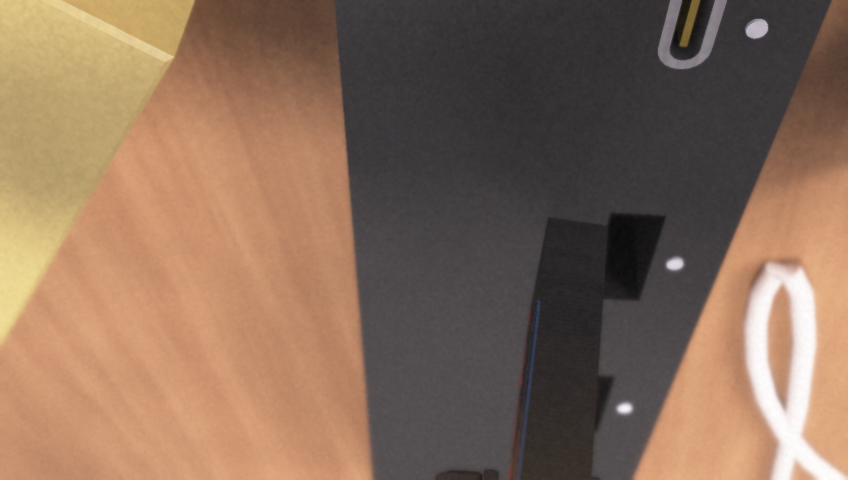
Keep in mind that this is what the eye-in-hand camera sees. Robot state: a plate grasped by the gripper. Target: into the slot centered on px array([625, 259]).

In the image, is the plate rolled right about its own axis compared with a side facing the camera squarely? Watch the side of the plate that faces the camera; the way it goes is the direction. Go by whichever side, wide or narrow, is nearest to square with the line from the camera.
yes
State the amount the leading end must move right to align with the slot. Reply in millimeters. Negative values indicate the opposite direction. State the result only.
7
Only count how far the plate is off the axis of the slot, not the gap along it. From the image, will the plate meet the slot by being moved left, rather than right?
No
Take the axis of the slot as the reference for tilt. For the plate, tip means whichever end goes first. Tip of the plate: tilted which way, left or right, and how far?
5.9° to the right
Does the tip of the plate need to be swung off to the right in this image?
No.
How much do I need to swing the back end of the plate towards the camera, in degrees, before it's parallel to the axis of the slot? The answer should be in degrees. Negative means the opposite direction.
-1.5
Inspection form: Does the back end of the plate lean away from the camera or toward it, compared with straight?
The back end leans 1.5° toward the camera.
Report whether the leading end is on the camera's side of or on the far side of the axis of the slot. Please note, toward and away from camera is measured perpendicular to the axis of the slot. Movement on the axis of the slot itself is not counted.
camera's side
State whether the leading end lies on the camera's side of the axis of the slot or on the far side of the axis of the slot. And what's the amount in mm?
13 mm to the camera's side
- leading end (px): (566, 270)
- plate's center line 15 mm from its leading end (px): (554, 387)
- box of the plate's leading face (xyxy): [529, 215, 608, 318]
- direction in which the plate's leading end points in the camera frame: [0.17, -0.76, 0.63]
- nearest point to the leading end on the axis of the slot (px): (631, 331)
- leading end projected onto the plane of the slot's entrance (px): (563, 196)
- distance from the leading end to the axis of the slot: 14 mm
